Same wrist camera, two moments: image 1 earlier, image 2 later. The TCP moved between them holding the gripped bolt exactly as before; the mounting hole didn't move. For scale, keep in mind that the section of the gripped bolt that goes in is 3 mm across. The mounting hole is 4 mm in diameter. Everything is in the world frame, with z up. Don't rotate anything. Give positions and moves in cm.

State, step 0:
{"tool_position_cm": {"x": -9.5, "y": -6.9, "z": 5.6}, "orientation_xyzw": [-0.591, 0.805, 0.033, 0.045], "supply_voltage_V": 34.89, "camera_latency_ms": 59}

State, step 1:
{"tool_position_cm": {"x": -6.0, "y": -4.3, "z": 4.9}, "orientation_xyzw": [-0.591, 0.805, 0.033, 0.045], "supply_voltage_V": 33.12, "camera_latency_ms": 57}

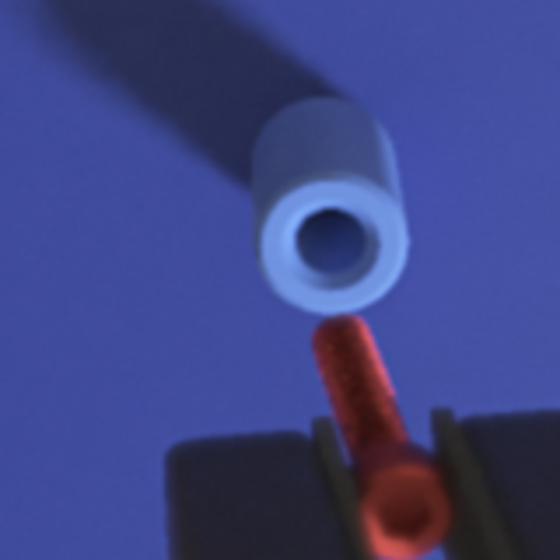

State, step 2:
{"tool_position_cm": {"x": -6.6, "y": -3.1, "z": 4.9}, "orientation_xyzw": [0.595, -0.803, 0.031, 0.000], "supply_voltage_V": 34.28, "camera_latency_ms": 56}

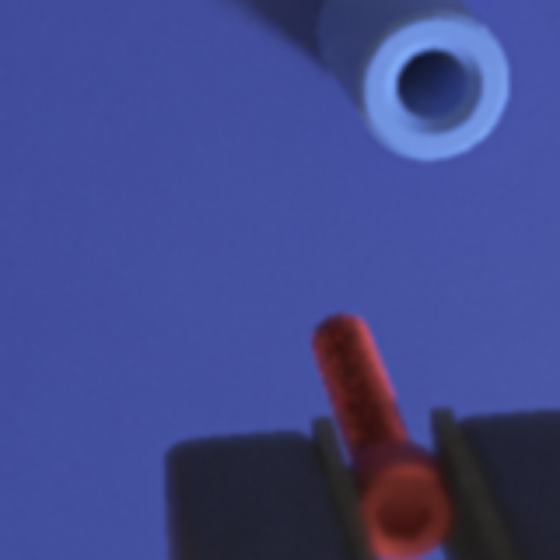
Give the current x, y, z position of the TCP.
{"x": -6.6, "y": -3.1, "z": 4.9}
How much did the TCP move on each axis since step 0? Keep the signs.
{"x": 2.9, "y": 3.8, "z": -0.7}
